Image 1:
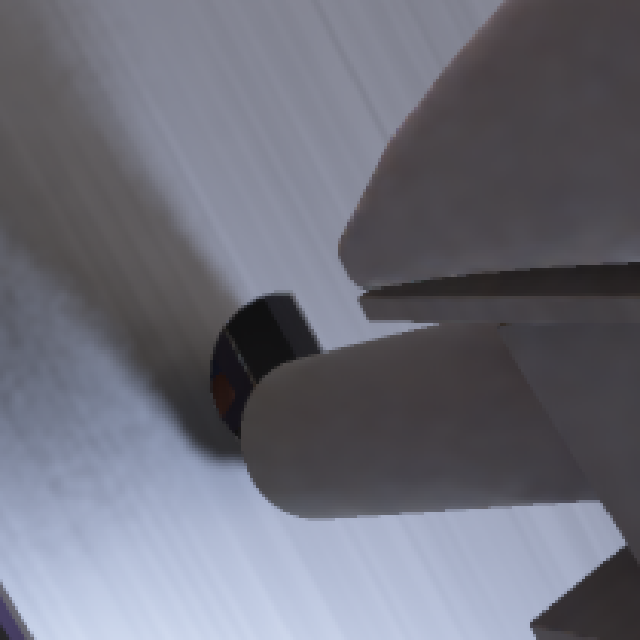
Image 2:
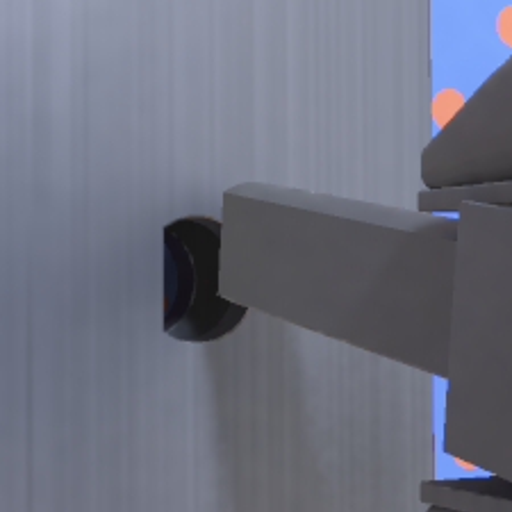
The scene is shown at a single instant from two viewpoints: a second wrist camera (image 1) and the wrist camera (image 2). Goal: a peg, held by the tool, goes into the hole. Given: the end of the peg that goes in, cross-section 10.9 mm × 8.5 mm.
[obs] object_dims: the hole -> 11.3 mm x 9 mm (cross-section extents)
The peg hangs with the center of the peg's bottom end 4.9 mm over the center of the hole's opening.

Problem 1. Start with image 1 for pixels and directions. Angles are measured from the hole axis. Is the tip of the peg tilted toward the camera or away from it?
away

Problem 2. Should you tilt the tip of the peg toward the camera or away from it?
toward

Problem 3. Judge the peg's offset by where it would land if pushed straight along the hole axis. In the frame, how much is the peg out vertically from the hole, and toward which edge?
4 mm, toward the bottom edge

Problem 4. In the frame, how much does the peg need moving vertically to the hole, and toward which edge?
4 mm, toward the top edge

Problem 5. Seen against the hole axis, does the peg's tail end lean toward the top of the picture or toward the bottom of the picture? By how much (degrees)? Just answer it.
7° up

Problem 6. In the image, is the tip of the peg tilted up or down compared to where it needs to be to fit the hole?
down
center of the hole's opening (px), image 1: [285, 374]
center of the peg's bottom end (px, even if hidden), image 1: [310, 438]
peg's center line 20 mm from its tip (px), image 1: [448, 417]
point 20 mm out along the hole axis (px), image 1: [436, 384]
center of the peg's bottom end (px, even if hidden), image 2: [249, 242]
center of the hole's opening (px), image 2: [198, 279]
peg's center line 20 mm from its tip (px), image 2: [359, 272]
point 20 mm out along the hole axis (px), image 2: [299, 278]
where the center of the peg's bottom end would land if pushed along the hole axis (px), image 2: [226, 244]
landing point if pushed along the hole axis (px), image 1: [277, 434]

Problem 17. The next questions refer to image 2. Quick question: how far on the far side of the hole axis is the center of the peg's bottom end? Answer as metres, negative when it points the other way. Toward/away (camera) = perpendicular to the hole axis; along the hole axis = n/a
0.003

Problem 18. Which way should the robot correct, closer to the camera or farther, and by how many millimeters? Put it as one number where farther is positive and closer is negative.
-3 mm
